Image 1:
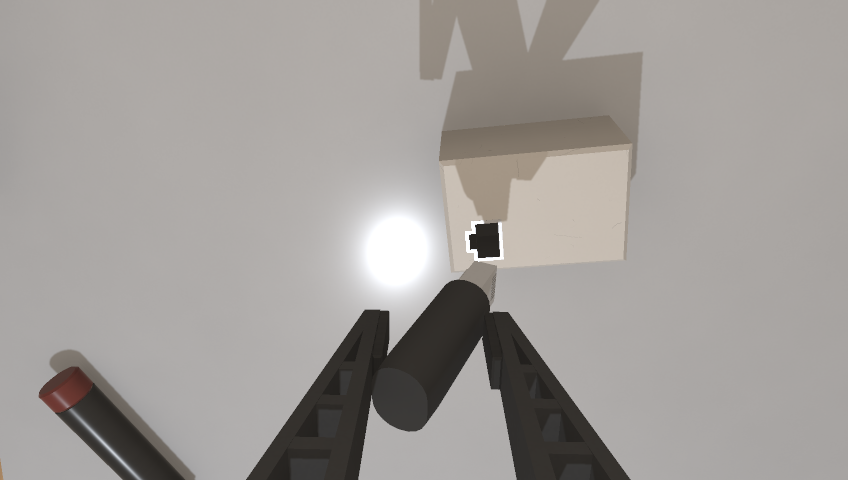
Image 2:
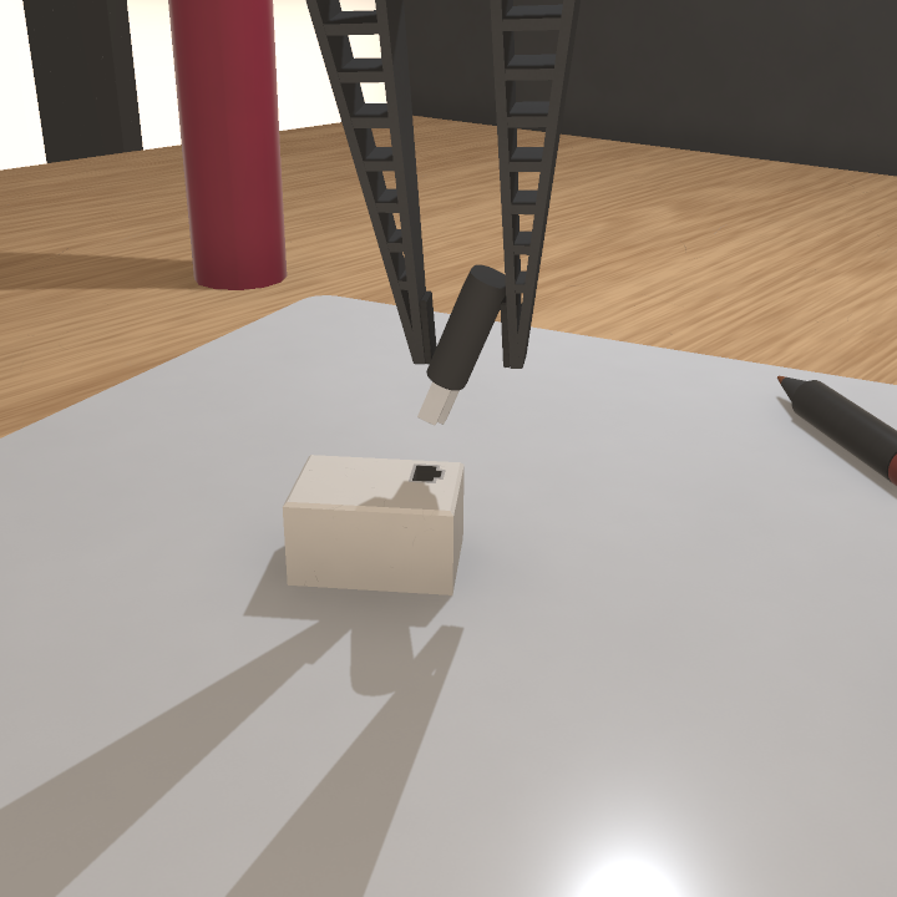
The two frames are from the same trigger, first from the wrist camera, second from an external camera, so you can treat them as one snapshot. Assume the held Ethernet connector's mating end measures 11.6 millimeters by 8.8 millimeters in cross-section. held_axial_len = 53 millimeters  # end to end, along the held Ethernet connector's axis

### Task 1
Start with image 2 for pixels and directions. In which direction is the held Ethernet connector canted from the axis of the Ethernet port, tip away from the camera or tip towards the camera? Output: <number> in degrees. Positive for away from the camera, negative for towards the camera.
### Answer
+6

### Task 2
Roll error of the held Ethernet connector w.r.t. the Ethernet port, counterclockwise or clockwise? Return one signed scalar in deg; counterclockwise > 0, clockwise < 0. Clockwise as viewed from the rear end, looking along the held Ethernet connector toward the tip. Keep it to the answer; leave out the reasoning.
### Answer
-8

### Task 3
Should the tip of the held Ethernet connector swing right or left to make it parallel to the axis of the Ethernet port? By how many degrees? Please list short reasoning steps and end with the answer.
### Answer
Tip at (430, 415)
50 mm back along its center line: (487, 285)
If it were straight, that would be at (430, 269)
The difference has a component of 56.3 px right
At about 3.17 px/mm, that's 56.3 / 3.17 = 17.8 mm
Its rear end leans asin(17.8 / 50) = 21° that way, so its tip points left
Answer: Right, 21 degrees

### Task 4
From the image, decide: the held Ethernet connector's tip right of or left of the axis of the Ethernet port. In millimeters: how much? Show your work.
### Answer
Tip at (430, 415), Ethernet port at (424, 473)
Gap along the axis ≈ 21.3 mm
Pushed straight in, it lands at (430, 472)
Its miss has a component of 5.6 px right
Scale that way ≈ 2.91 px/mm
Offset = 5.6 / 2.91 = 1.9 mm
Answer: Right, 1.9 mm
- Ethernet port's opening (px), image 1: (487, 240)
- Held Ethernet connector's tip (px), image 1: (484, 280)
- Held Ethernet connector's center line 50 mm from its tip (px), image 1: (405, 391)
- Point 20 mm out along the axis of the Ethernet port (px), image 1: (490, 273)
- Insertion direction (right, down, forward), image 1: [0.06, -0.47, 0.88]
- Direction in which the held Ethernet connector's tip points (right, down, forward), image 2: [-0.36, 0.80, 0.47]
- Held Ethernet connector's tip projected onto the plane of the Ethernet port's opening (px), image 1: (482, 244)
